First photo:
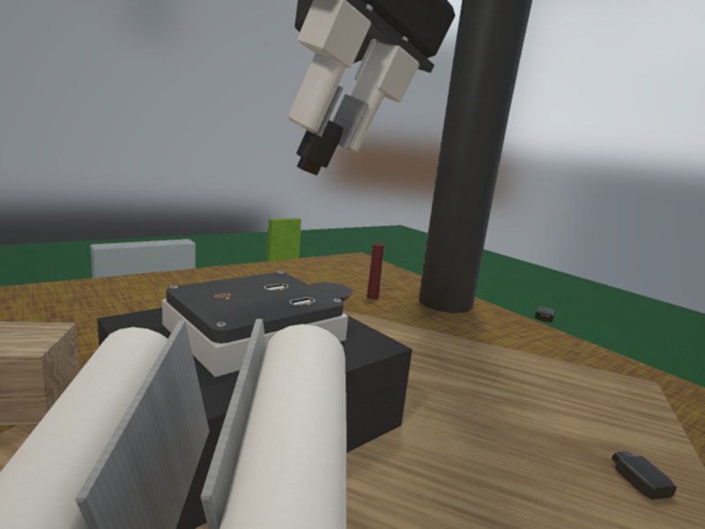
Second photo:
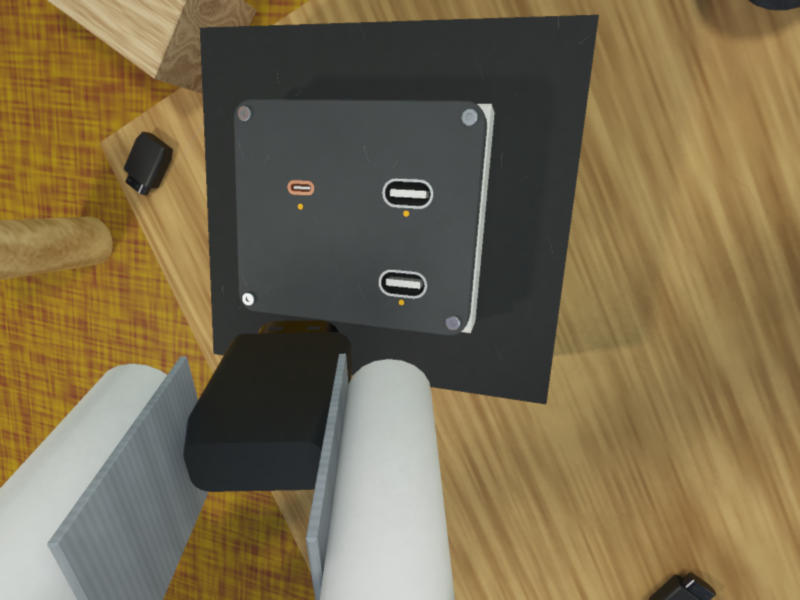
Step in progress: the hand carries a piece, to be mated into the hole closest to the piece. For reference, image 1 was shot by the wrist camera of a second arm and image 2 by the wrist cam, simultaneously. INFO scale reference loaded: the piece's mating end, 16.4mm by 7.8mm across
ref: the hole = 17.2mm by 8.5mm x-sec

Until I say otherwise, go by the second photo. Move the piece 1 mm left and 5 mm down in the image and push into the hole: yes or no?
No. Swing the piece's tail end 15° left and 15° up in the image, pivoting on its tip. Then make that move, and slide it straight in.
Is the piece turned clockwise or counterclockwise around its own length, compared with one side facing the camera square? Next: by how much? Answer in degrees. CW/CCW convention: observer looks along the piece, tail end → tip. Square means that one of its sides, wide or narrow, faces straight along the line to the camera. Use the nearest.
Counterclockwise, 22°
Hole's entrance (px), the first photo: (302, 301)
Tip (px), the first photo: (306, 171)
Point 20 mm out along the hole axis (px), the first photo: (304, 273)
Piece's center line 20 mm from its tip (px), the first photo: (320, 142)
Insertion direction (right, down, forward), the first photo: [-0.09, 0.96, 0.27]
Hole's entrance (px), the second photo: (402, 284)
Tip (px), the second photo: (299, 336)
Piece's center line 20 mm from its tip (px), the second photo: (278, 400)
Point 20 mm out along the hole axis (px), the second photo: (388, 294)
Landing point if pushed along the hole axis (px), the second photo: (403, 271)
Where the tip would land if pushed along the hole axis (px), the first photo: (298, 298)
